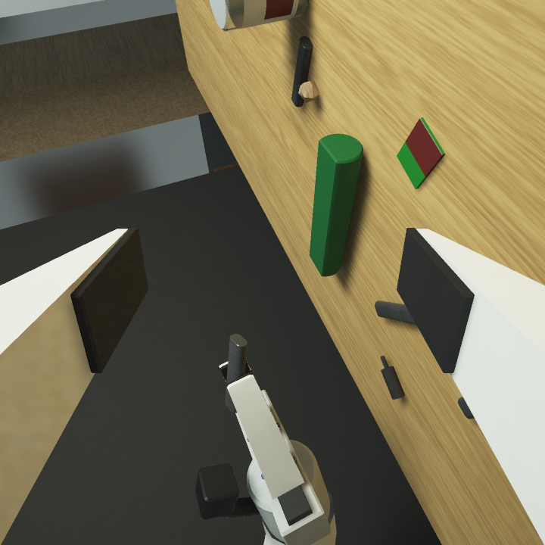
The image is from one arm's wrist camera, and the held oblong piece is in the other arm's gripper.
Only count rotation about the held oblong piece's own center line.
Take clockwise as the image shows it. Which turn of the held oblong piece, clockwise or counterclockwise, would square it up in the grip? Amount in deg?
Clockwise, 17°
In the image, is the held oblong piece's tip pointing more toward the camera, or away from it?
Toward
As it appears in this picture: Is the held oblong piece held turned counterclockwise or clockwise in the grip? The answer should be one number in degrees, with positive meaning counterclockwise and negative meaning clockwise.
+17
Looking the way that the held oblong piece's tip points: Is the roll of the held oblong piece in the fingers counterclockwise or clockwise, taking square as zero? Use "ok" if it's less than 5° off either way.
Clockwise
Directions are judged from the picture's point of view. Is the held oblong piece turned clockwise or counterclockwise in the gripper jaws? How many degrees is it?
Counterclockwise, 17°
